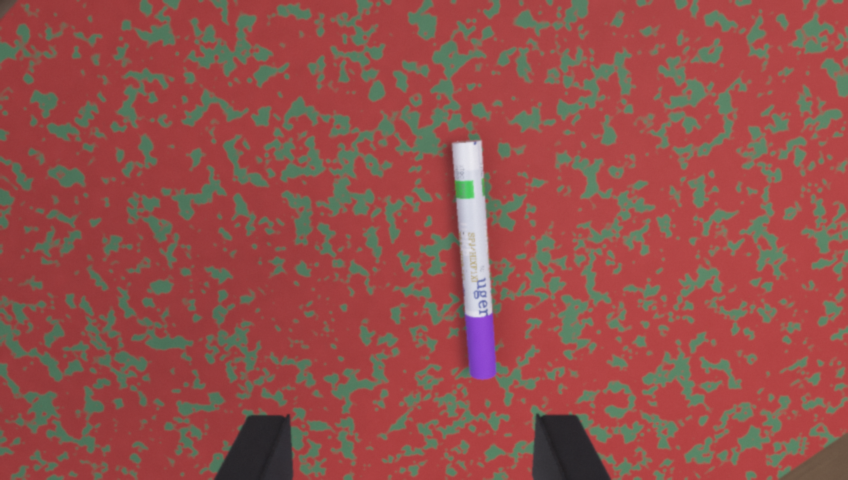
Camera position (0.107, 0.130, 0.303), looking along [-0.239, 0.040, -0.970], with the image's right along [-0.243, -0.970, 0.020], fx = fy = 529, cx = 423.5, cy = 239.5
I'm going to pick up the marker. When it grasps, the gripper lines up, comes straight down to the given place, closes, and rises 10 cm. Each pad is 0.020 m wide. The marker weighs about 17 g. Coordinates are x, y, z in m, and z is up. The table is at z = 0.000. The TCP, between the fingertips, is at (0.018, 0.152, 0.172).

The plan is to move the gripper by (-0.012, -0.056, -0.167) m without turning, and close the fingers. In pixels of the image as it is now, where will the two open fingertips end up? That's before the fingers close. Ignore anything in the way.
(452, 265) and (567, 265)

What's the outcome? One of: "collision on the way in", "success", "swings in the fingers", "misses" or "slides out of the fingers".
success

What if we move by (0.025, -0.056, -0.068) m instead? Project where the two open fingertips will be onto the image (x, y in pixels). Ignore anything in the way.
(450, 249) and (623, 250)

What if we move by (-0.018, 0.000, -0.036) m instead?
(329, 426) and (521, 425)
